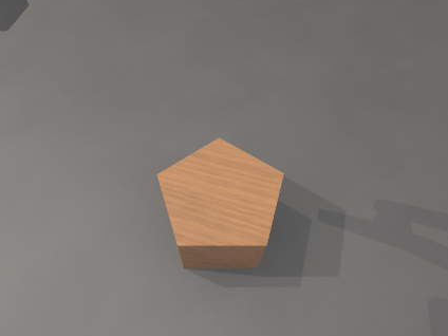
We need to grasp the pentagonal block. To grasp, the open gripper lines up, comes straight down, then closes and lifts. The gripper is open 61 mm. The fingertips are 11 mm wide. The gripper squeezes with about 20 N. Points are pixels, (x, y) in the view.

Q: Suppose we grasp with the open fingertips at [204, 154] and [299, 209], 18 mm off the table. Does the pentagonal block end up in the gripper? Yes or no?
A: Yes
